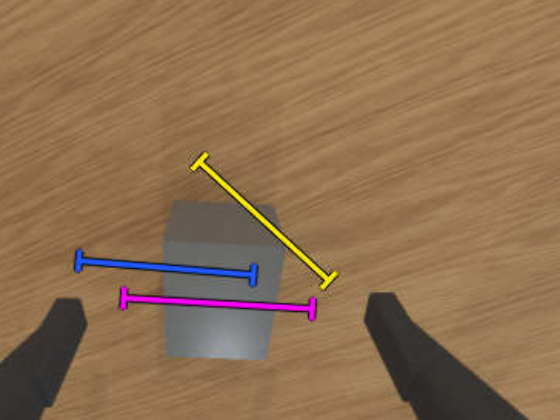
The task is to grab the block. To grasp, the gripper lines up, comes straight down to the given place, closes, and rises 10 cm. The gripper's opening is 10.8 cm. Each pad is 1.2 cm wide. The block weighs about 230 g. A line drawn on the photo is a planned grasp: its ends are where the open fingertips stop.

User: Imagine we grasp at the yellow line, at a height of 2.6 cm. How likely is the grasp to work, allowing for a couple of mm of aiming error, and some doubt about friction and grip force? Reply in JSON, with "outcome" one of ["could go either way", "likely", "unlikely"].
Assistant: {"outcome": "unlikely"}
